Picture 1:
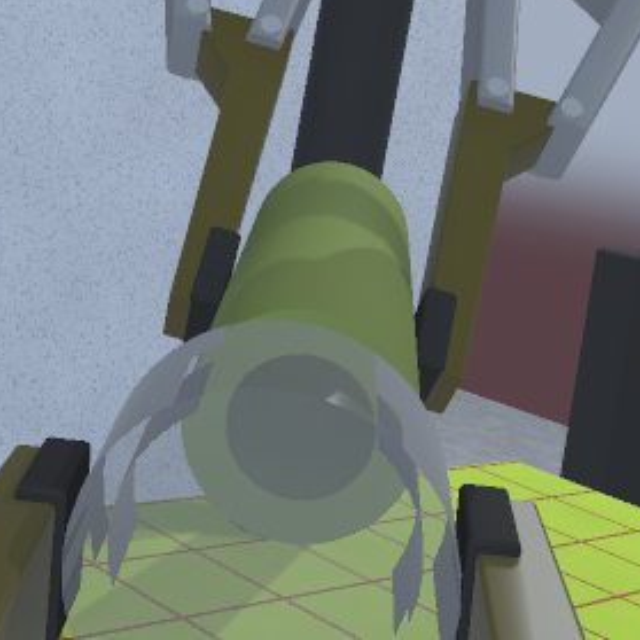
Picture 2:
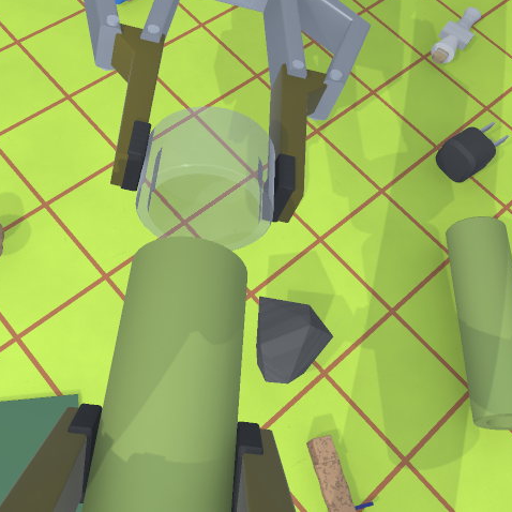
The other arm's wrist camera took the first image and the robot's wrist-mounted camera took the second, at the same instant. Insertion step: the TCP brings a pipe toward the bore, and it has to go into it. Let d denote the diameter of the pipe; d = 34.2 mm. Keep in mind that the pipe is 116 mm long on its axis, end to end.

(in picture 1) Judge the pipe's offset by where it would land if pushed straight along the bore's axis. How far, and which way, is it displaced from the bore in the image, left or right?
2 mm right
